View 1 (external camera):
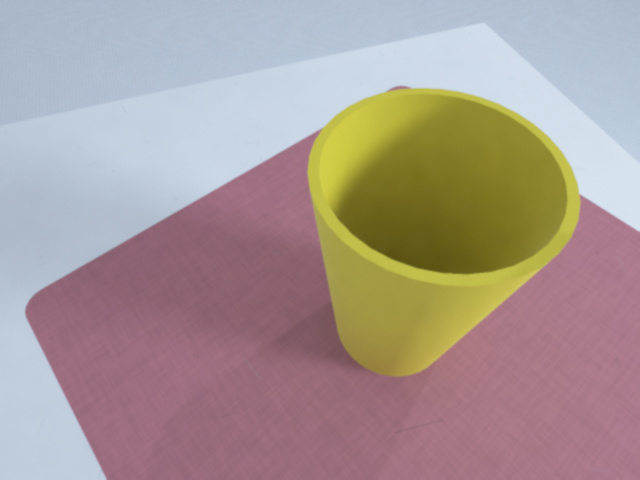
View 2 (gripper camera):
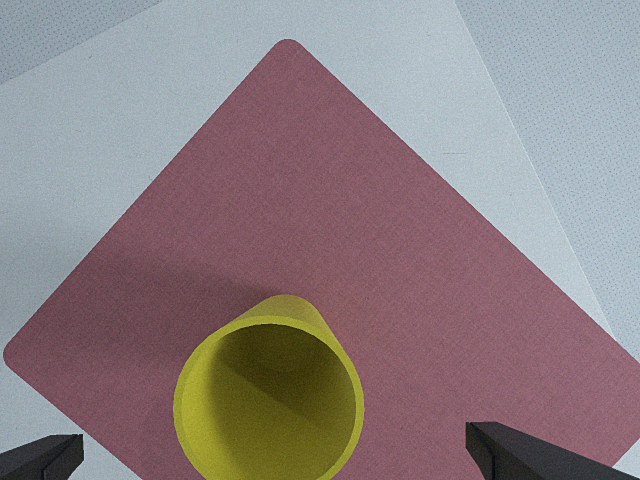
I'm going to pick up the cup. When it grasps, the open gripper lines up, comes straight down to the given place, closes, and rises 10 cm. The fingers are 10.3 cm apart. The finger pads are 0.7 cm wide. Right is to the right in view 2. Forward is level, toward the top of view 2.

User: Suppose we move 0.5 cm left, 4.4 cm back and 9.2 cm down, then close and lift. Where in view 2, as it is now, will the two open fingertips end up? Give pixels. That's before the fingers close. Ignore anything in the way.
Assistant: (177, 429) and (384, 423)

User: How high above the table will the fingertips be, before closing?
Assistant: 8.2 cm

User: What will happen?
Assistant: It's held firmly, and lifts cleanly.
